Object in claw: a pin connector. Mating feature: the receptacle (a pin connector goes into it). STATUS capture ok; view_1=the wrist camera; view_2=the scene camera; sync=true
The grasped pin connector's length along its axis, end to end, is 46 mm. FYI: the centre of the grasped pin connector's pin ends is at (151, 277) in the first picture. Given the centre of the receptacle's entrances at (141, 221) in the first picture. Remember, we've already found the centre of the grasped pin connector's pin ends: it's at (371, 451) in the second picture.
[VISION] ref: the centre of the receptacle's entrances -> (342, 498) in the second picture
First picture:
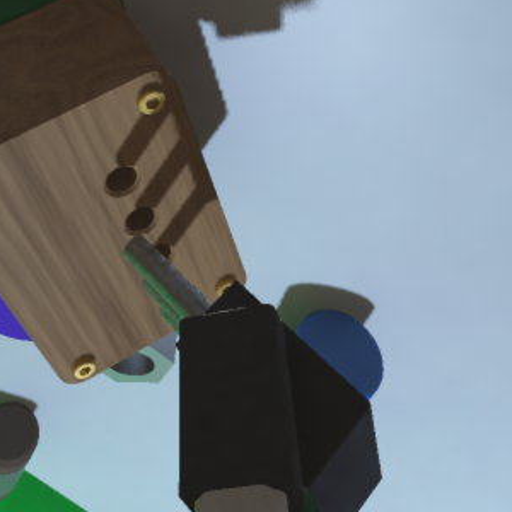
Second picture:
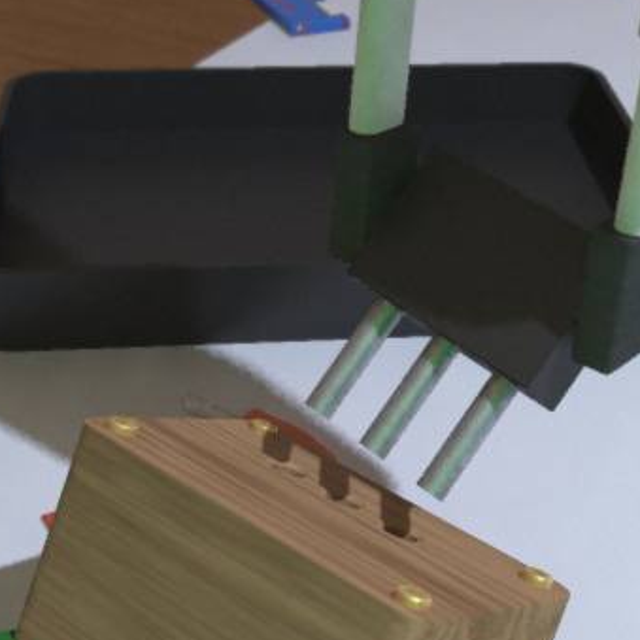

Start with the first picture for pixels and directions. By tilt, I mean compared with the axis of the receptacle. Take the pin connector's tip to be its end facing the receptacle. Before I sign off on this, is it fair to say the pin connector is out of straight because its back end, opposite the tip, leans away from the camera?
Yes
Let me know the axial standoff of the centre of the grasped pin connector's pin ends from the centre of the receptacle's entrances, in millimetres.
9.8
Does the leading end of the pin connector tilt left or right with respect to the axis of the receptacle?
left
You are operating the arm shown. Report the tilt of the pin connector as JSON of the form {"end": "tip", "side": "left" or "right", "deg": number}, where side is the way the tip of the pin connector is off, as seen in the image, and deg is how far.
{"end": "tip", "side": "left", "deg": 18}
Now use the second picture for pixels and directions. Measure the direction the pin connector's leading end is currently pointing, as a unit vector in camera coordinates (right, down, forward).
[-0.57, 0.82, -0.07]
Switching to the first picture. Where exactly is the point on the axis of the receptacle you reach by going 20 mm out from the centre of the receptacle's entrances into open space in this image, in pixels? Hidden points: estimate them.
(179, 302)
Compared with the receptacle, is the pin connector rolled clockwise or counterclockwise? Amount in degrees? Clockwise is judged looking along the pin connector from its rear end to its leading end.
3° counterclockwise
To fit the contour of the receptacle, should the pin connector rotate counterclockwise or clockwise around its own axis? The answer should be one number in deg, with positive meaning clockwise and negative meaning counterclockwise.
3
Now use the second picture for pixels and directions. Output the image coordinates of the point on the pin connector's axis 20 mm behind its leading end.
(445, 344)
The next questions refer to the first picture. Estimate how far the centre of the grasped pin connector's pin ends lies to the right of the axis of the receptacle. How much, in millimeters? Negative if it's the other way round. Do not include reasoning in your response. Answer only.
-2.6
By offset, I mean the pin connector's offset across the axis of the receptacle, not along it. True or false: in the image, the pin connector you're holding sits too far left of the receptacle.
True
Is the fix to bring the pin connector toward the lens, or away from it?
Toward the lens, 3.9 mm.
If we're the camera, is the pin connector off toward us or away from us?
away from us
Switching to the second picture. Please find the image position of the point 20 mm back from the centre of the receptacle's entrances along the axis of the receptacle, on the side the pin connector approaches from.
(384, 380)
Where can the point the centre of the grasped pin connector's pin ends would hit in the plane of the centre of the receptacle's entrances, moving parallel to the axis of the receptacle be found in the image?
(350, 509)
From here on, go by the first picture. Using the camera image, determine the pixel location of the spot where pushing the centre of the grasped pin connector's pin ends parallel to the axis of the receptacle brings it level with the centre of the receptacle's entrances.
(135, 239)
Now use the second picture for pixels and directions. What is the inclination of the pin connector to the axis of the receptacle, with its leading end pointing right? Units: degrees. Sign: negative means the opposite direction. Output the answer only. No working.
-15
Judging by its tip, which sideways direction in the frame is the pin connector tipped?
Left
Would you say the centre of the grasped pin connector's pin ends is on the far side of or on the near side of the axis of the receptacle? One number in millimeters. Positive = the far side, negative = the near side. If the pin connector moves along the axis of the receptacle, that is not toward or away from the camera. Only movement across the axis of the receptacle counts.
-4.3
